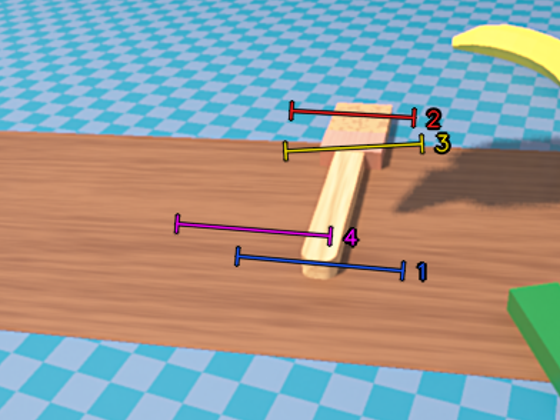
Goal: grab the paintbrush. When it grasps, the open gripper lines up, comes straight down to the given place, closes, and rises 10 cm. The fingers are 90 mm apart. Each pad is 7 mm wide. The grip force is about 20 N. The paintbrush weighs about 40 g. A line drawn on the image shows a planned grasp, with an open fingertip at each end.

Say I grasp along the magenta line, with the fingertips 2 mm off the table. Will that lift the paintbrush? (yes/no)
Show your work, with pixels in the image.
Open fingertips: [177, 223] and [330, 236]
Way in: a finger hits the paintbrush at [329, 225].
Answer: no
